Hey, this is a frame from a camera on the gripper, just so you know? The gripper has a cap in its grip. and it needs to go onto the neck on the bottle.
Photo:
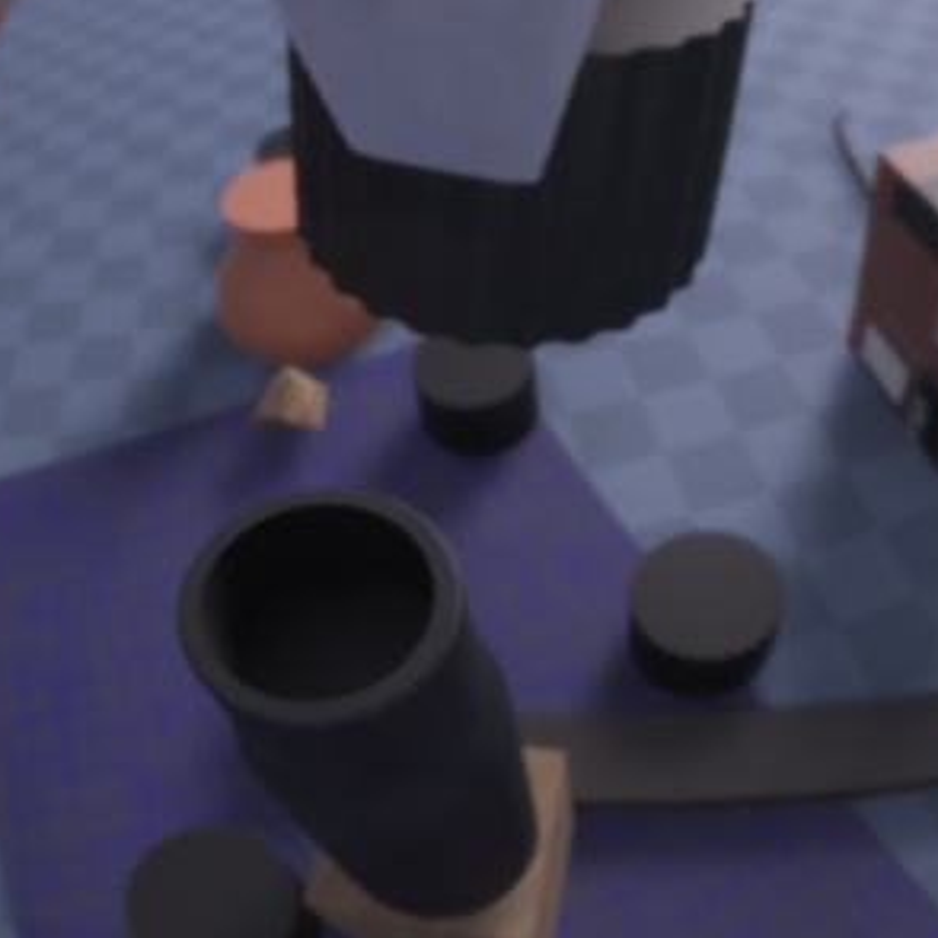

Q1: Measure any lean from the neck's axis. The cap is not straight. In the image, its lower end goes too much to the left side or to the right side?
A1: left
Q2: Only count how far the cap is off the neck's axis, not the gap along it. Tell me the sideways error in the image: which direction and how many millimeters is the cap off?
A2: Right, 28.1 mm
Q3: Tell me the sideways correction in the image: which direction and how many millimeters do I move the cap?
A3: Left, 28.1 mm
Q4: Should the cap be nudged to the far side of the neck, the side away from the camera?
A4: No
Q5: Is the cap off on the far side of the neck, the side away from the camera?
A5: Yes
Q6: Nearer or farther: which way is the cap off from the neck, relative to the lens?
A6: Farther
